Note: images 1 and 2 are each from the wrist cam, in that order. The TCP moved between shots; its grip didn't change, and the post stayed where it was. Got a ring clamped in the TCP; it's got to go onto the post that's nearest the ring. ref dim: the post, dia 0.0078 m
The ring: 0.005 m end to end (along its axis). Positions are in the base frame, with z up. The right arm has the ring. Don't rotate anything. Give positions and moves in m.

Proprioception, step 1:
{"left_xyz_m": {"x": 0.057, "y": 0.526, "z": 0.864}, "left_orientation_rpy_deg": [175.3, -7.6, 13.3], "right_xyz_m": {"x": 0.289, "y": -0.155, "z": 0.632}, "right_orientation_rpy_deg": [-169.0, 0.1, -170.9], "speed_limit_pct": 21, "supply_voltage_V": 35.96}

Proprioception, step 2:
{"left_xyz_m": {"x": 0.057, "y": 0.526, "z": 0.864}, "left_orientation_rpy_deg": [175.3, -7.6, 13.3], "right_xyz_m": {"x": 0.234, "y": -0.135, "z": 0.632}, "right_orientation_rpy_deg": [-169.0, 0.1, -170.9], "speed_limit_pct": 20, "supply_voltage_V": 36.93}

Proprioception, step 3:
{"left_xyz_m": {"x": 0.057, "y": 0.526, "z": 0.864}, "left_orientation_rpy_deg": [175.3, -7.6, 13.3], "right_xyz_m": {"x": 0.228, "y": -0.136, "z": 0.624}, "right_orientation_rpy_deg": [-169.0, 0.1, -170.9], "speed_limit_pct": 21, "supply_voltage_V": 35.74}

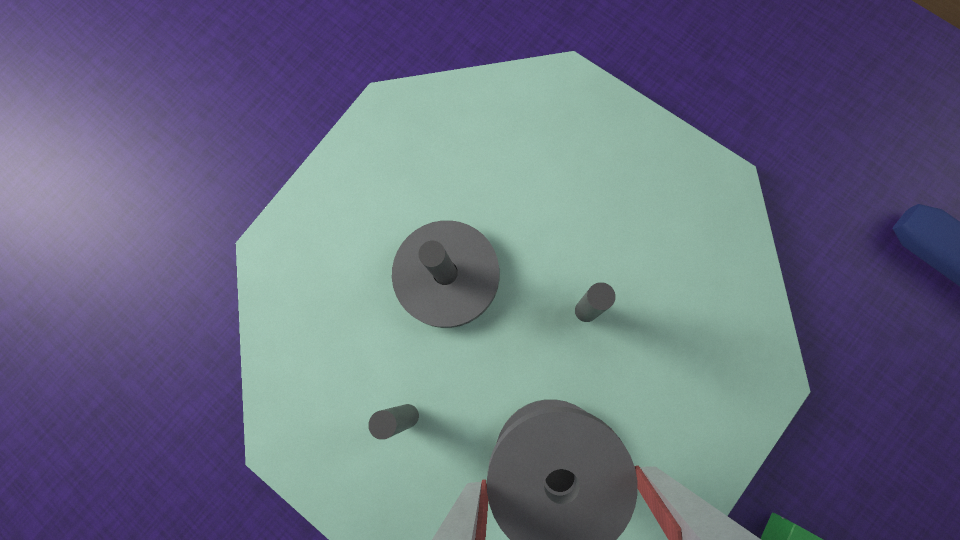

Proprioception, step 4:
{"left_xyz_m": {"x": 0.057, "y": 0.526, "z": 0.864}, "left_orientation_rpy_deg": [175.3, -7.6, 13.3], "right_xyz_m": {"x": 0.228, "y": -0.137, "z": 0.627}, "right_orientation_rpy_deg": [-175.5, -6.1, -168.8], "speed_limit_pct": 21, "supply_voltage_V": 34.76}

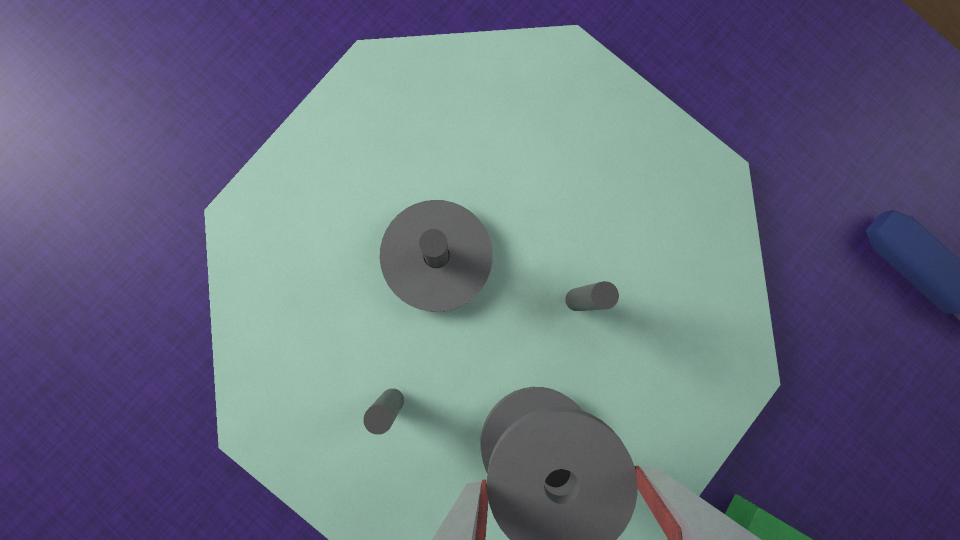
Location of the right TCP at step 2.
{"x": 0.234, "y": -0.135, "z": 0.632}
